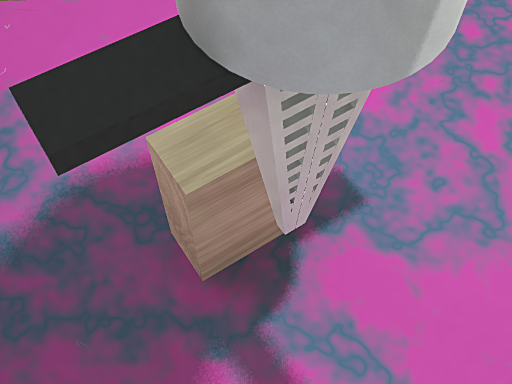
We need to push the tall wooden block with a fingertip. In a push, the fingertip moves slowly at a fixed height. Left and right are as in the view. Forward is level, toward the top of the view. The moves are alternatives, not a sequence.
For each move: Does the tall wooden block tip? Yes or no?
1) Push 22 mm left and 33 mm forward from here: Yes
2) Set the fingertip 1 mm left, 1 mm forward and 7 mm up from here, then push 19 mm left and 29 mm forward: Yes
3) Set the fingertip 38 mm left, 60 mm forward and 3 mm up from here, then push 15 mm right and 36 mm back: Yes
